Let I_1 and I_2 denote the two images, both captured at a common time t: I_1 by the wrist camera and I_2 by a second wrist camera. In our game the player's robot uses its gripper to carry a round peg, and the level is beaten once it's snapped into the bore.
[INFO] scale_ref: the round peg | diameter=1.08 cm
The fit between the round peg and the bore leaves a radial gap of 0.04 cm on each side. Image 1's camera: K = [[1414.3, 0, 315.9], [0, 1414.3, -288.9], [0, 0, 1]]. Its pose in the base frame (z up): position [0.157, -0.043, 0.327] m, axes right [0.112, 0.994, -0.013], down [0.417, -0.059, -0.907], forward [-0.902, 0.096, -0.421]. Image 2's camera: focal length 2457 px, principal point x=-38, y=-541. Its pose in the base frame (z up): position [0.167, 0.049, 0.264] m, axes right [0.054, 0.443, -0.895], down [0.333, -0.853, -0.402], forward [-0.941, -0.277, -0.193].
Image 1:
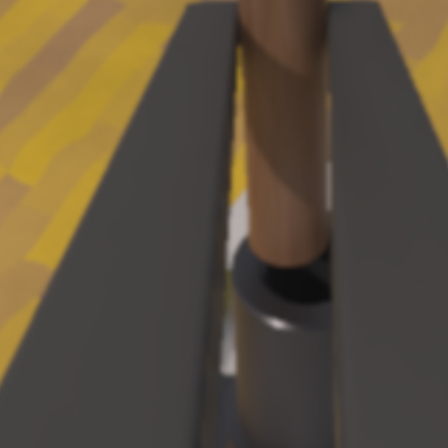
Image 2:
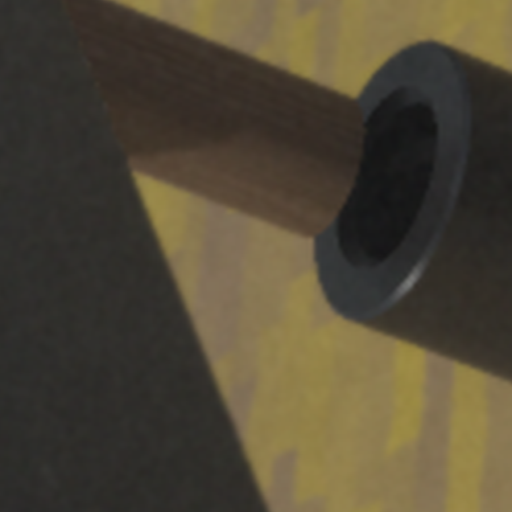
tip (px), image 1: x=289, y=234
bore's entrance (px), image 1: x=309, y=264
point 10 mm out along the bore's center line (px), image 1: x=308, y=207
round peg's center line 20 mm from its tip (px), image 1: x=285, y=115
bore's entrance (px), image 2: x=385, y=175
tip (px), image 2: x=325, y=165
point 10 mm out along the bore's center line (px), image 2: x=264, y=127
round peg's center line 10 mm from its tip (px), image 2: x=205, y=118
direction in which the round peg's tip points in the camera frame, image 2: [0.89, 0.40, 0.19]
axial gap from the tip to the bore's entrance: 3.1 mm
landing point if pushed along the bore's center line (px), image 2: x=362, y=180
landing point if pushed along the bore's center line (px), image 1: x=289, y=251
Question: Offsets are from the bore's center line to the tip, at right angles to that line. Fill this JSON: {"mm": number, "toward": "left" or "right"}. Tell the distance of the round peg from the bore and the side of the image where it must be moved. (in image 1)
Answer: {"mm": 2.6, "toward": "right"}
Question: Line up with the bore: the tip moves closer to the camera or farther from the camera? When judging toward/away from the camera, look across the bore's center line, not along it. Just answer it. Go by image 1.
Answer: closer
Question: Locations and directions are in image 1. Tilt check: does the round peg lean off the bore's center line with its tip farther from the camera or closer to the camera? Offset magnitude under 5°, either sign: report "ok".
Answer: ok
